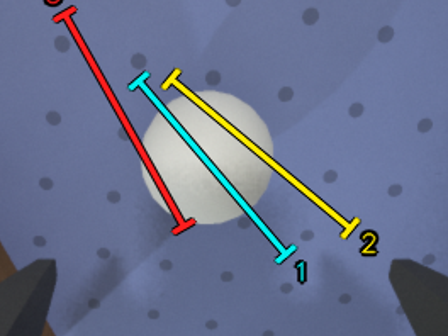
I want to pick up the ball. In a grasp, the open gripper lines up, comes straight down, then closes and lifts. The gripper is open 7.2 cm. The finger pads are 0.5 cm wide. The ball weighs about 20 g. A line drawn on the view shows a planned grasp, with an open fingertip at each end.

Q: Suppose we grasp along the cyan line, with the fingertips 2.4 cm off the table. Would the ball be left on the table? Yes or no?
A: No
